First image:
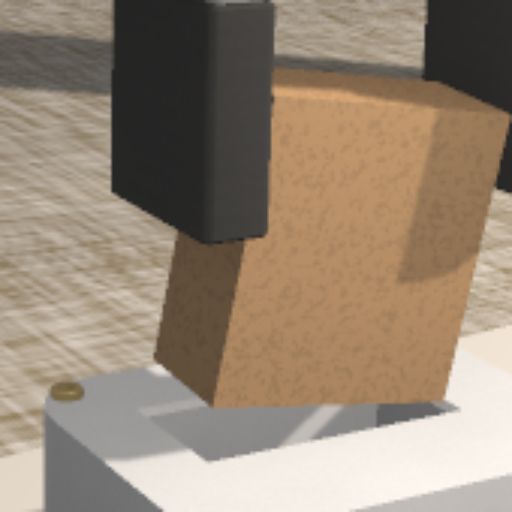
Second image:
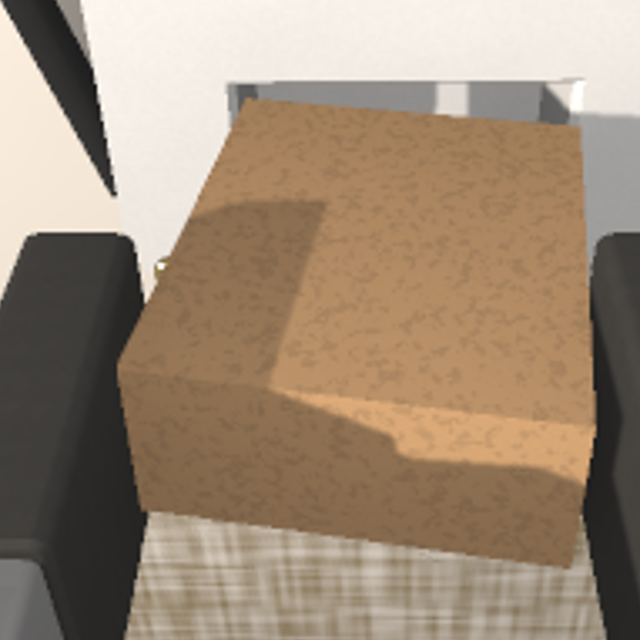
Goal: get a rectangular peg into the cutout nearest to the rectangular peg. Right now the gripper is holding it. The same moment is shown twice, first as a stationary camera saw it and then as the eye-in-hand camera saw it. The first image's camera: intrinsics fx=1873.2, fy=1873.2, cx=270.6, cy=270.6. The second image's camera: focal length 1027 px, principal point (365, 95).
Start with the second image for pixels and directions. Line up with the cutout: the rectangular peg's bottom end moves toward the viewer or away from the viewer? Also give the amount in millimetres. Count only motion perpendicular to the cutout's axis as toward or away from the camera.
away, 0.1 mm
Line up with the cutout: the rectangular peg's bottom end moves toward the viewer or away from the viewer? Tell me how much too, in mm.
away, 0.1 mm
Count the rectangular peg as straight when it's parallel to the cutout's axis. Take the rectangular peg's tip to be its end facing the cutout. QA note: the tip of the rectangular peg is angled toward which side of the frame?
Right
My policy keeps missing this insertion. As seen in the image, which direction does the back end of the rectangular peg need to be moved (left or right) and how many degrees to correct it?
Right, 8 degrees
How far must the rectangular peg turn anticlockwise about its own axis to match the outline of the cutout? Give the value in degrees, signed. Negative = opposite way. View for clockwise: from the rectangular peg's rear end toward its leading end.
0
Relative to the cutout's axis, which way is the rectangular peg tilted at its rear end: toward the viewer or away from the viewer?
toward
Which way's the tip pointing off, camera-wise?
Away from the camera.
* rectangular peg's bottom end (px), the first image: (300, 380)
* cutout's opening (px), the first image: (300, 409)
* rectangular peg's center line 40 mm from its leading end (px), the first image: (359, 103)
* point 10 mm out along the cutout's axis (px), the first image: (303, 342)
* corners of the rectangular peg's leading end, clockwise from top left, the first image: (153, 358), (377, 356), (443, 402), (212, 408)
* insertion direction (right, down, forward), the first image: [-0.03, 0.95, 0.31]
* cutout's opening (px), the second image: (403, 152)
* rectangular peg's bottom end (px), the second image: (407, 174)
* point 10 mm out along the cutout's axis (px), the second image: (406, 206)
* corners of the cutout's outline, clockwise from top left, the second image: (235, 89), (575, 87), (558, 209), (246, 211)
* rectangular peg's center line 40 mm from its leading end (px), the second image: (352, 451)
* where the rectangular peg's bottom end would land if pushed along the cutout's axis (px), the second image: (406, 151)
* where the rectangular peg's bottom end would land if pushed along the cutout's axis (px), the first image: (298, 410)
